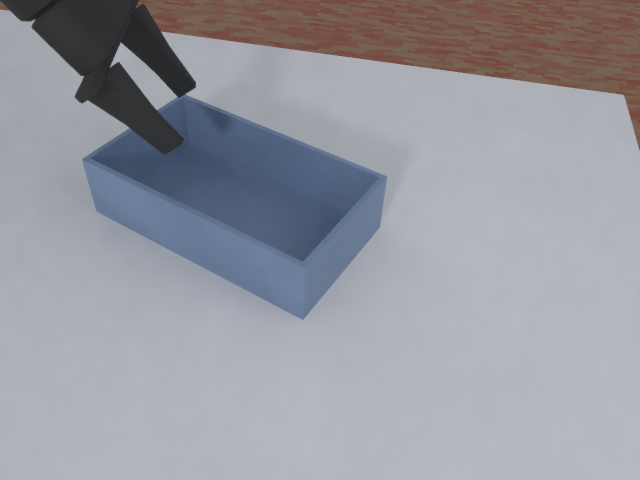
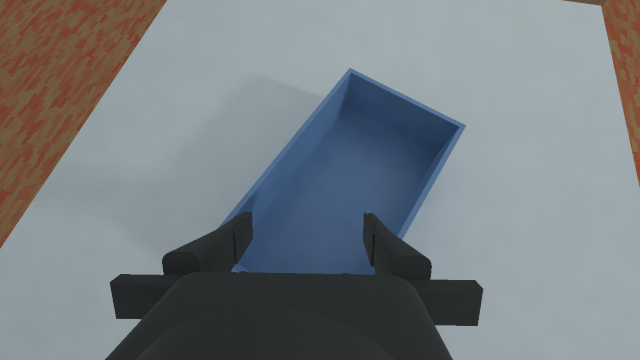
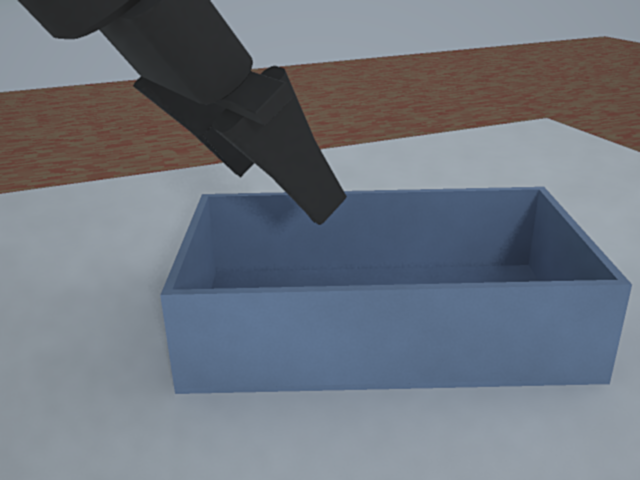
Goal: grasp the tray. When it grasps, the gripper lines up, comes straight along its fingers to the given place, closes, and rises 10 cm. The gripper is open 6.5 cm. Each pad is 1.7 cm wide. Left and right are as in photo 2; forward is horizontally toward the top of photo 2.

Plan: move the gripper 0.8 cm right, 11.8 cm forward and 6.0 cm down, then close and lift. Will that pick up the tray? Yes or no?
Yes

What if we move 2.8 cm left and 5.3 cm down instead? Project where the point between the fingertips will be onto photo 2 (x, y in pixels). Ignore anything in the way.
[275, 241]

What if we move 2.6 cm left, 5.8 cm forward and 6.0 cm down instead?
[282, 175]
